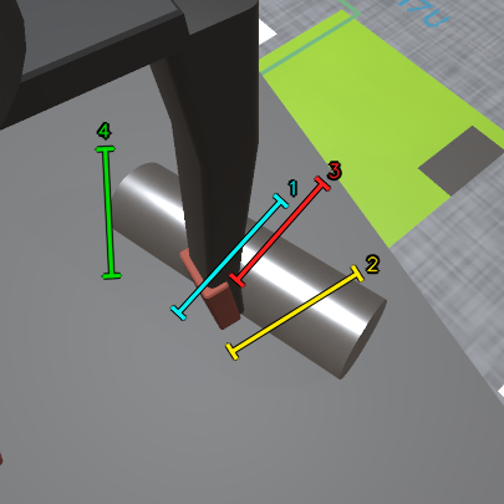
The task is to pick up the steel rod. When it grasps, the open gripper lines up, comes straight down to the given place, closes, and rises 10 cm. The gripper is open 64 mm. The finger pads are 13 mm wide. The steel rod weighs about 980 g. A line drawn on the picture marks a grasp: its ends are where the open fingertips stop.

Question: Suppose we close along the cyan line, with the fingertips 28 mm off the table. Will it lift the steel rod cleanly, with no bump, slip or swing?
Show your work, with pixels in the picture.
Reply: Open fingertips: (178, 313) and (280, 200)
Way in: clear.
The fingers overlap it by 9 mm from their tips.
They meet a corner or a slope.
That's too steep for friction to hold.
Answer: No.
